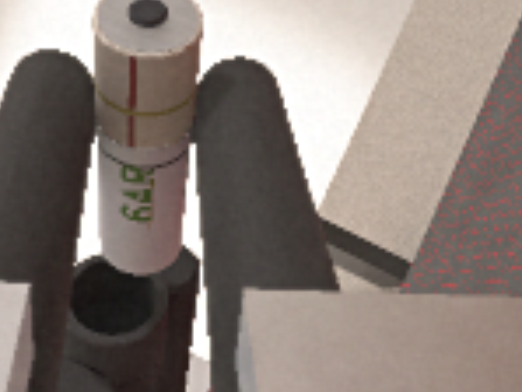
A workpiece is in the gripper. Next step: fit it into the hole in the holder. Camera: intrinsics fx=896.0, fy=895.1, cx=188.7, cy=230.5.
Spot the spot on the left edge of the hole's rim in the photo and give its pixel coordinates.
(68, 296)
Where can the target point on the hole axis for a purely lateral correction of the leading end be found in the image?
(112, 264)
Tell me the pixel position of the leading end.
(140, 240)
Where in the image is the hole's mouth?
(113, 296)
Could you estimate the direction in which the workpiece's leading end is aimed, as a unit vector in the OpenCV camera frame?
[-0.06, 0.58, 0.81]
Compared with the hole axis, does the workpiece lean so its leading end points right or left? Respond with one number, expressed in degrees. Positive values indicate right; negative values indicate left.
0.0
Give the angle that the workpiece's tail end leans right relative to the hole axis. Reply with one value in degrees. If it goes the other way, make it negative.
0.0
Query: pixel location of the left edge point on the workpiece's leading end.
(99, 240)
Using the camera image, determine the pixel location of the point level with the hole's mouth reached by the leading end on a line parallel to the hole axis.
(139, 273)
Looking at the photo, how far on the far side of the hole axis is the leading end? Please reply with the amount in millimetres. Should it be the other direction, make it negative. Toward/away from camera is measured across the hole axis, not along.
5
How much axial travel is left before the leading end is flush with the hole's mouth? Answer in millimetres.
10 mm
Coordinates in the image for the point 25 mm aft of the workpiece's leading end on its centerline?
(143, 145)
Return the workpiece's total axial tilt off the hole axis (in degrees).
0.0°
